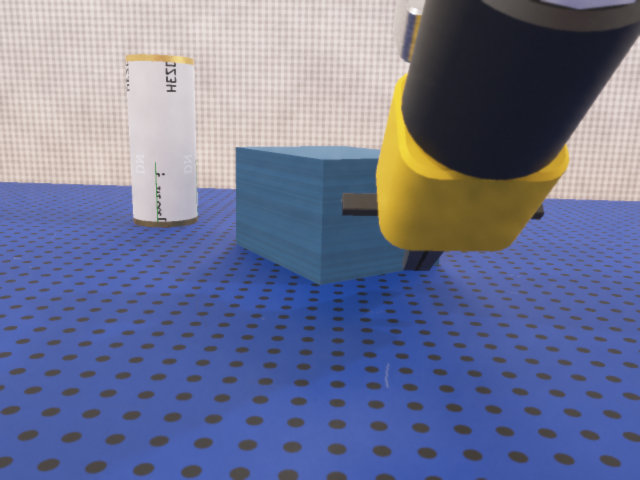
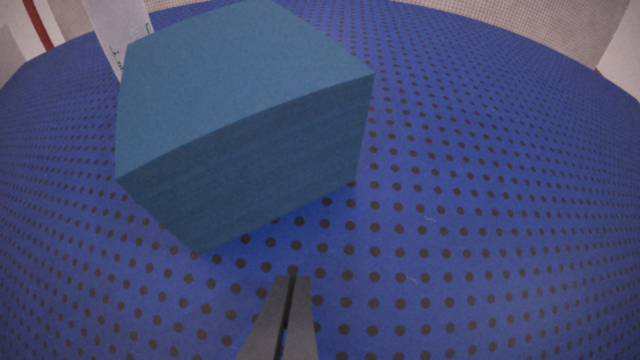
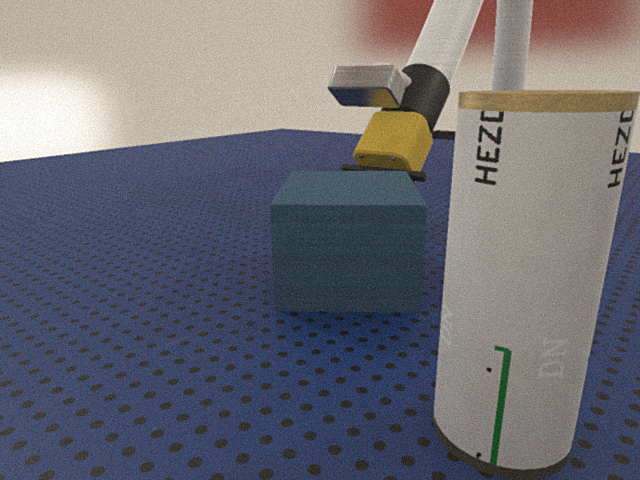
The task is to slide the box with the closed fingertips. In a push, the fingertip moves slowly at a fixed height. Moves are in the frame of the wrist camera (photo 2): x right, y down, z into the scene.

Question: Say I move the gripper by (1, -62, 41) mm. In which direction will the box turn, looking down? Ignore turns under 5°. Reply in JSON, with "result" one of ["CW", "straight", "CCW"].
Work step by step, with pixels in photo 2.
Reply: The push goes from (293, 279) to (302, 139).
In photo 2, it goes mostly up.
The center of mass is at (228, 103). Projected to the push's height, it's at (236, 129).
The push's line passes right of the center of mass.
Pushing up, right of the center of mass, turns it counterclockwise.
Answer: {"result": "CCW"}
